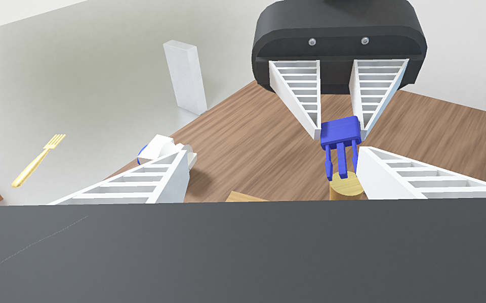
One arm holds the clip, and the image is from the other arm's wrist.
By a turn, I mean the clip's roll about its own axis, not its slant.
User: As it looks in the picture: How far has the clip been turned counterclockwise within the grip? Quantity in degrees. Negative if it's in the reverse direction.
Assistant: 21
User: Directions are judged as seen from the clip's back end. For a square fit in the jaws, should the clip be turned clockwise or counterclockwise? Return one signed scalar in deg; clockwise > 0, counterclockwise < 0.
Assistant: -21
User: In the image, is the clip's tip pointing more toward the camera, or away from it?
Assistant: toward
